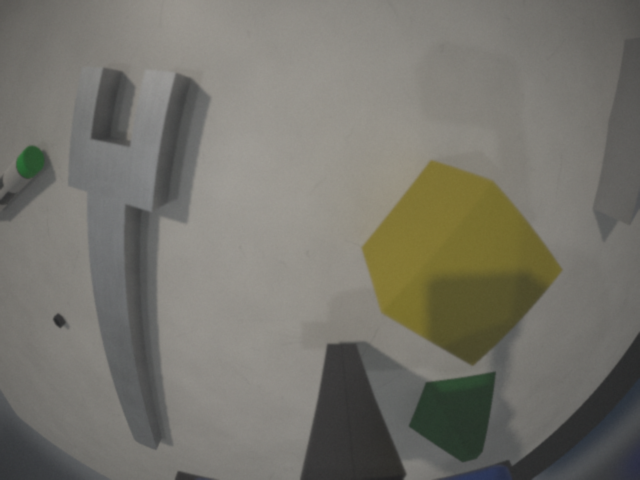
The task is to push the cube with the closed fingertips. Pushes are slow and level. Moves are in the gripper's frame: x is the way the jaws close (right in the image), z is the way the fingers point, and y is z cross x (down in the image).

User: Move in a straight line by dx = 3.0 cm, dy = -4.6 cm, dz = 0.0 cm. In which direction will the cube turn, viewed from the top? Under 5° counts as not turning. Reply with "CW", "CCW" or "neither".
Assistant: neither
